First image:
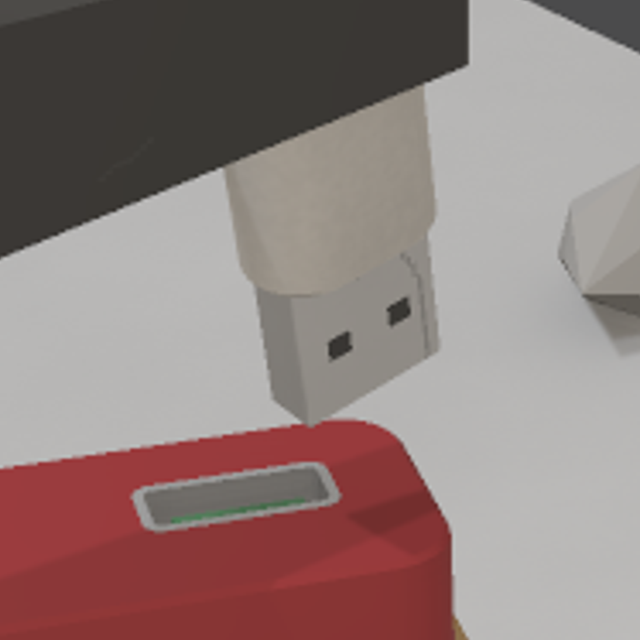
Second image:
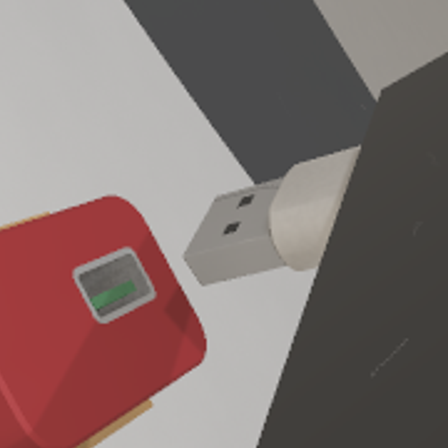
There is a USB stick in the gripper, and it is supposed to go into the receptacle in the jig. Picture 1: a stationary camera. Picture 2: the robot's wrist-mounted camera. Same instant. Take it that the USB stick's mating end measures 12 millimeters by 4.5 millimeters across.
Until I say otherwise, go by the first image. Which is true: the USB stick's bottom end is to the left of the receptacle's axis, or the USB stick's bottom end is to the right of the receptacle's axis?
right

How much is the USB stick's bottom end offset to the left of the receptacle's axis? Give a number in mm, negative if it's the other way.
-9

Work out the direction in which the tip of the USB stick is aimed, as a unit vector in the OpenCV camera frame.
[0.01, 0.72, 0.69]

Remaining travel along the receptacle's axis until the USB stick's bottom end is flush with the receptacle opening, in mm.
8 mm

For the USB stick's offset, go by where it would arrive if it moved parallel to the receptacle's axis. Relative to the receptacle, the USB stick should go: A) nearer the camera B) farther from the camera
A

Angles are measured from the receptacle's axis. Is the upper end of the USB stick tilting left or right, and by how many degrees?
Left, 4.0 degrees

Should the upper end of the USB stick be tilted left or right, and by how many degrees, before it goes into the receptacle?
Right, 4.0 degrees

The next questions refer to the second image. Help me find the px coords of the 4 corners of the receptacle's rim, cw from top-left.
(76, 275), (130, 252), (152, 292), (99, 318)

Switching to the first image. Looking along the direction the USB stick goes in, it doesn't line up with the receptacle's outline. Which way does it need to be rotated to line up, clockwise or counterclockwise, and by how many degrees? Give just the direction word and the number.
clockwise 24.0

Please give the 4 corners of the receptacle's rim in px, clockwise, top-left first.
(141, 493), (314, 466), (331, 499), (155, 527)

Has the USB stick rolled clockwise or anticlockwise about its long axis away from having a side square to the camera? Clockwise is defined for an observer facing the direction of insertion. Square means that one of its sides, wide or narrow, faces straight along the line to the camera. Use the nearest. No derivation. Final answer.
anticlockwise

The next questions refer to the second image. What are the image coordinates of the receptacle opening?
(115, 284)

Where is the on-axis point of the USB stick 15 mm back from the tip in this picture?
(318, 211)

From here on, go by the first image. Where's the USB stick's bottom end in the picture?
(357, 376)

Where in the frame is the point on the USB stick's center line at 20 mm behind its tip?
(326, 146)

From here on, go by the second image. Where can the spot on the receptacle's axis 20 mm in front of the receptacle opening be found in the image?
(256, 208)

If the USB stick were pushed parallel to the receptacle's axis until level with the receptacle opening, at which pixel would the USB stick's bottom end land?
(153, 269)

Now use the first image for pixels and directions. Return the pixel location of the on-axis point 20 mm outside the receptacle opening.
(217, 241)

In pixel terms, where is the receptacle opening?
(236, 496)

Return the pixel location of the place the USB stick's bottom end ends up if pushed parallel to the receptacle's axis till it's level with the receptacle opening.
(362, 478)

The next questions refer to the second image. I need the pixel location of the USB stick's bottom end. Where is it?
(208, 240)

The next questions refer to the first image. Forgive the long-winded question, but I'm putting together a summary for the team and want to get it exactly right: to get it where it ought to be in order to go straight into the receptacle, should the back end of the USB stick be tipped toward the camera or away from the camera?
Away

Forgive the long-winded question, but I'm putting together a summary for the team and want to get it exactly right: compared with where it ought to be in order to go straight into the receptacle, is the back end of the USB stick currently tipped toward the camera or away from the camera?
Toward
